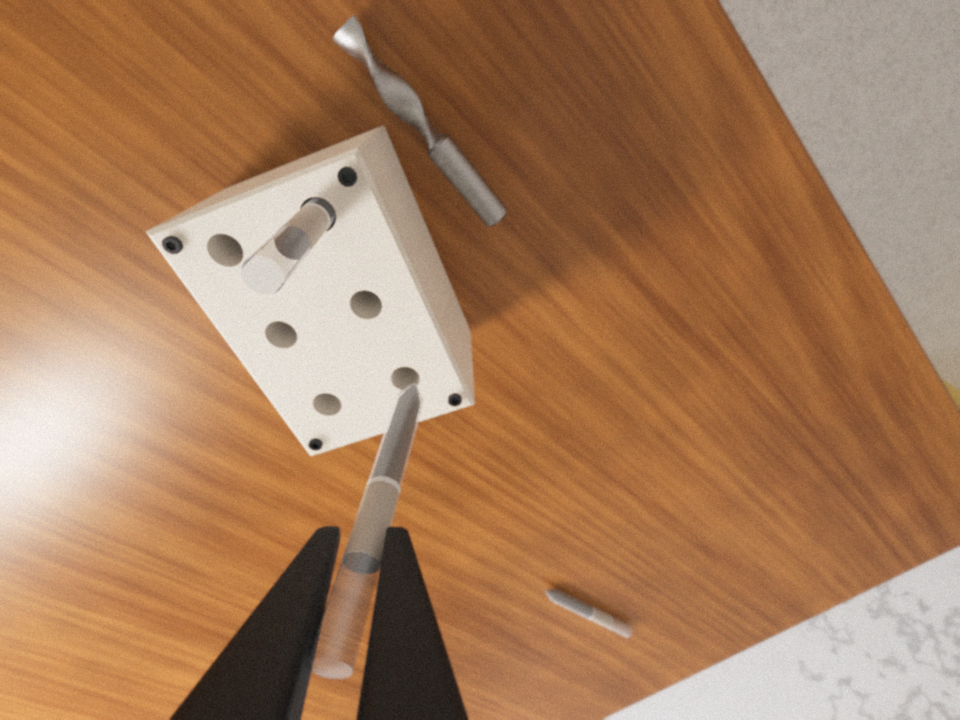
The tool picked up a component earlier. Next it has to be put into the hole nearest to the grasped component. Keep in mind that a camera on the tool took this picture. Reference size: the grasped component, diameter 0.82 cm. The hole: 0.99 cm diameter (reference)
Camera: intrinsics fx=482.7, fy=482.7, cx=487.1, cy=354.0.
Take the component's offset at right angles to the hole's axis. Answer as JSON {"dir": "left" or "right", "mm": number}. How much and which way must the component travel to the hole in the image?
{"dir": "left", "mm": 3.2}
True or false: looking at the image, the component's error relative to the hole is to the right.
True
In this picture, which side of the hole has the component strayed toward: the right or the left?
It has strayed toward the right.
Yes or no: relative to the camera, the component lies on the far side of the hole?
No
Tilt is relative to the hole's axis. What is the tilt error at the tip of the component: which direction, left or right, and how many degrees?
Right, 6°
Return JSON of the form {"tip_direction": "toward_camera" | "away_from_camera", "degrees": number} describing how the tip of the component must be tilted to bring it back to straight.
{"tip_direction": "away_from_camera", "degrees": 5}
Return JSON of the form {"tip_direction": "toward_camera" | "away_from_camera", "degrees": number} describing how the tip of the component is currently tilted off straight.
{"tip_direction": "toward_camera", "degrees": 5}
